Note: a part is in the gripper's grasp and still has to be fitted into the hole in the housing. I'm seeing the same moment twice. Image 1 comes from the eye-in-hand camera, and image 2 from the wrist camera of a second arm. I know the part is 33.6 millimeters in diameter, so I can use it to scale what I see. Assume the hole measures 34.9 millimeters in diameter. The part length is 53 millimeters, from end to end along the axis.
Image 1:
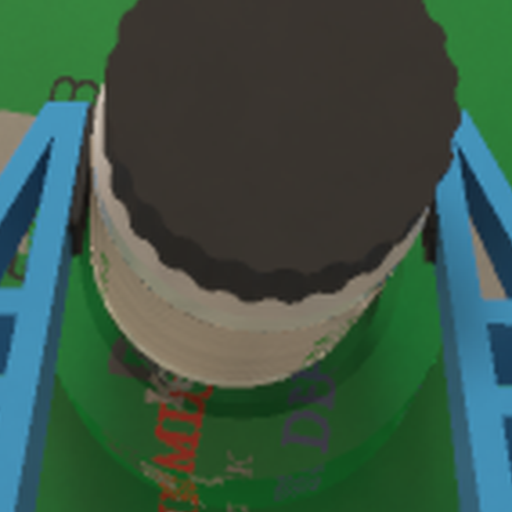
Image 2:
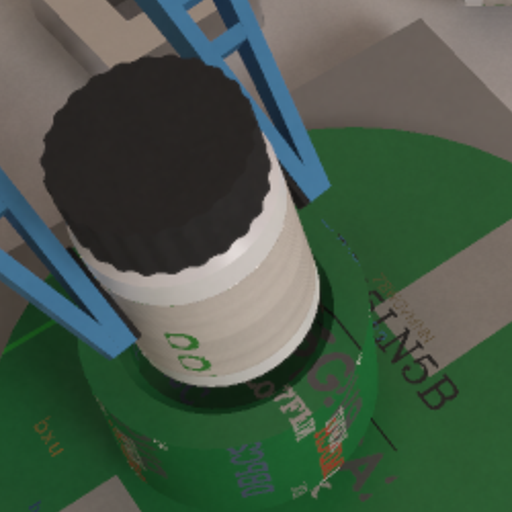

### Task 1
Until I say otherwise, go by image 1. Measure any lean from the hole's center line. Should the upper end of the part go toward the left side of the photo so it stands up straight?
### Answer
Yes
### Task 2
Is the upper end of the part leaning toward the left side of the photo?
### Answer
No
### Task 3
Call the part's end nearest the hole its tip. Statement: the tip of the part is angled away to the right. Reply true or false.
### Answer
false
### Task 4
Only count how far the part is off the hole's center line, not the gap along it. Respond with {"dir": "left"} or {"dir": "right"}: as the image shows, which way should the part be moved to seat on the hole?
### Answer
{"dir": "right"}
